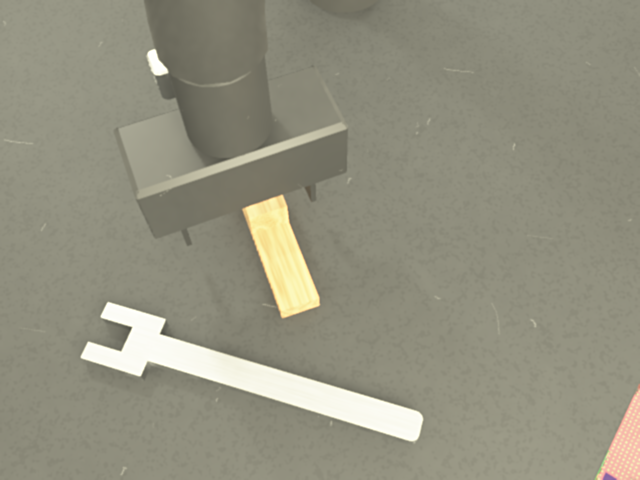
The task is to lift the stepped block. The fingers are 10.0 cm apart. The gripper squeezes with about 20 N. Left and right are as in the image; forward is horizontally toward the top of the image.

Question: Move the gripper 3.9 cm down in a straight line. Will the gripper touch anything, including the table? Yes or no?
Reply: Yes
